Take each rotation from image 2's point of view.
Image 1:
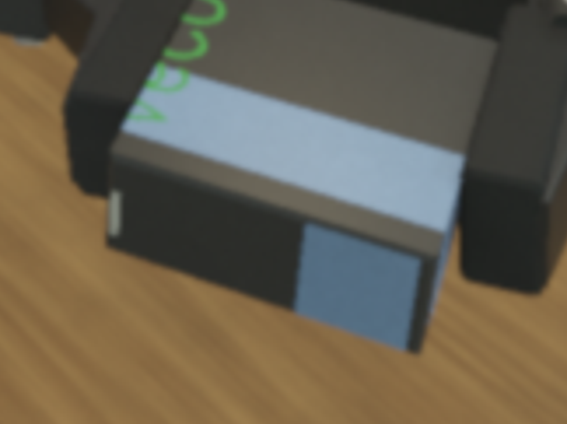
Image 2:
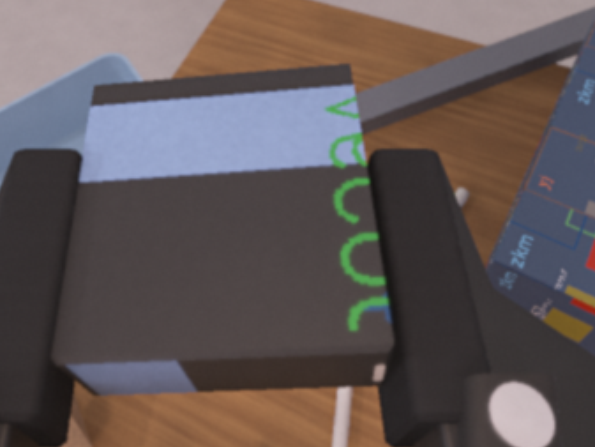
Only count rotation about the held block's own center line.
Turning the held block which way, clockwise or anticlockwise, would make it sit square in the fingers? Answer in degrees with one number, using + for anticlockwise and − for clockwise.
-8

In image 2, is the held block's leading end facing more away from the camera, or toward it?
Away

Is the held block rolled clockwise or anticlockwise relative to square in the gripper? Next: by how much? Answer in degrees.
8° anticlockwise

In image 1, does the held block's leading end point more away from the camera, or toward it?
Toward
